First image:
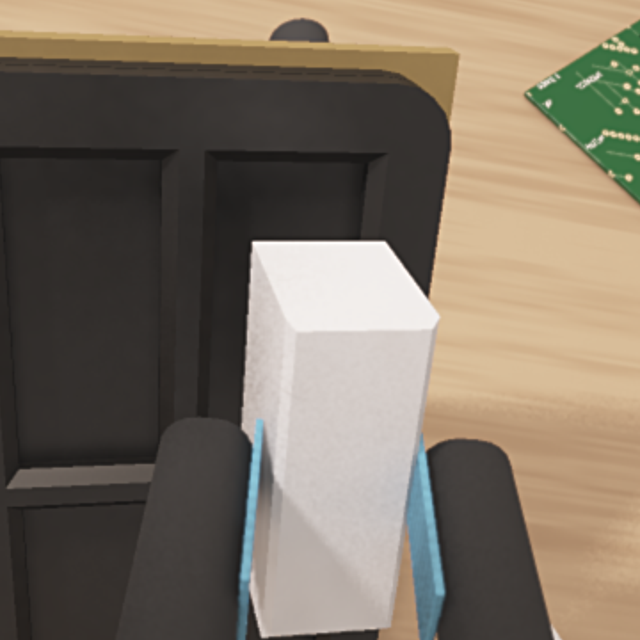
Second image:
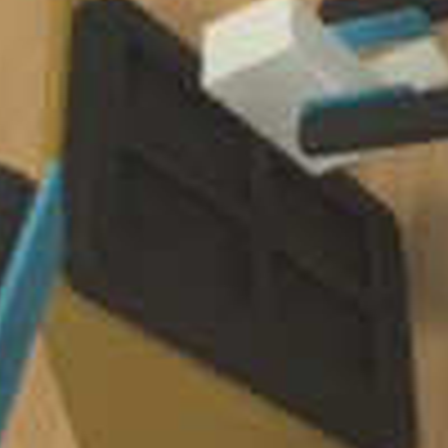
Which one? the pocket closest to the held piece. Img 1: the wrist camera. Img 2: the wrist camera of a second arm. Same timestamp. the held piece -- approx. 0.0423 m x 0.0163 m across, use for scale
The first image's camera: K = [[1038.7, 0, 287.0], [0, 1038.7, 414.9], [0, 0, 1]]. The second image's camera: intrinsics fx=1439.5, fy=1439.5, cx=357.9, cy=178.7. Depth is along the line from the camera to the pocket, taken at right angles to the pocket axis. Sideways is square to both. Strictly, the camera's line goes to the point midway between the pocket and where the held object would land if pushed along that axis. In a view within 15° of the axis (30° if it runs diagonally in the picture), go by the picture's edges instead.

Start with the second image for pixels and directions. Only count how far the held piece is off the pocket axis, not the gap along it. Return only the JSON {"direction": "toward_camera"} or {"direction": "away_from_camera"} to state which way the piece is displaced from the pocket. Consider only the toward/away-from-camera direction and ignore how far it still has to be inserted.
{"direction": "away_from_camera"}

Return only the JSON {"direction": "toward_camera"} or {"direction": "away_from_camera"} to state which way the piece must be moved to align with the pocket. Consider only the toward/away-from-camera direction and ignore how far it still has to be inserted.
{"direction": "toward_camera"}

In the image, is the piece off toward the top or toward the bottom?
Bottom

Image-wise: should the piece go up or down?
Up

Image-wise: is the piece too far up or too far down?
Too far down
